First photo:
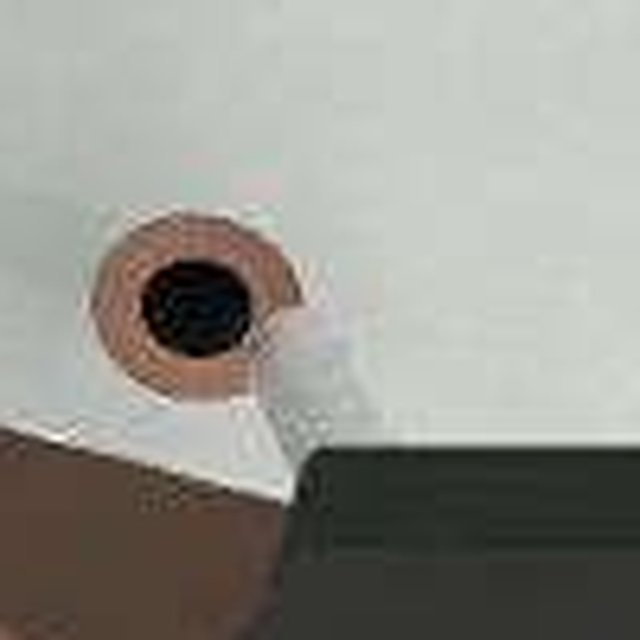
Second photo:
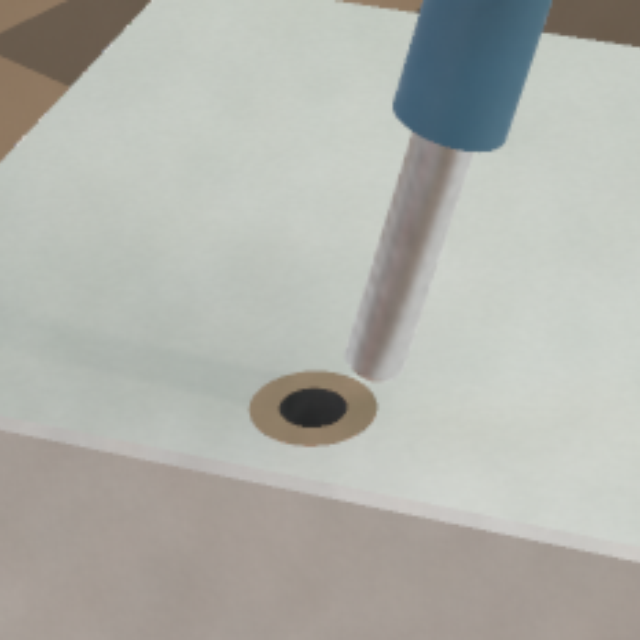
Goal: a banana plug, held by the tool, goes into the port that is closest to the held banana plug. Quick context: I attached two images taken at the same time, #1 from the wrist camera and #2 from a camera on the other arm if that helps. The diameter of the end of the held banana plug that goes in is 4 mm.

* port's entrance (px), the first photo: (197, 307)
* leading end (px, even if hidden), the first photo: (289, 348)
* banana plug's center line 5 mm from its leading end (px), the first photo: (315, 399)
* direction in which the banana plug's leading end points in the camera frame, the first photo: [-0.34, -0.34, 0.87]
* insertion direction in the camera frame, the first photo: [-0.06, -0.41, 0.91]
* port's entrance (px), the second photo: (313, 408)
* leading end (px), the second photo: (371, 370)
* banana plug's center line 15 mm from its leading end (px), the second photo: (435, 165)
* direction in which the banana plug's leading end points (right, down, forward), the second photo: [-0.28, 0.74, 0.62]
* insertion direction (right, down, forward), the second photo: [0.00, 0.73, 0.68]
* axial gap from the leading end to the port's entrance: 3.2 mm
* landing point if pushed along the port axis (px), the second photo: (372, 410)
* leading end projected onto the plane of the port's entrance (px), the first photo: (296, 312)
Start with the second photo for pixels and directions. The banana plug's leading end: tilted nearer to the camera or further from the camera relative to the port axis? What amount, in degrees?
2° nearer
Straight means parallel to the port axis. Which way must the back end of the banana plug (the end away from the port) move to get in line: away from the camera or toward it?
Toward it
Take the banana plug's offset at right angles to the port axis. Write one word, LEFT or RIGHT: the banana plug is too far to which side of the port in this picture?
RIGHT
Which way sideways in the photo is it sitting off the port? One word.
right
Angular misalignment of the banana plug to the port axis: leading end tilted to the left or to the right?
left
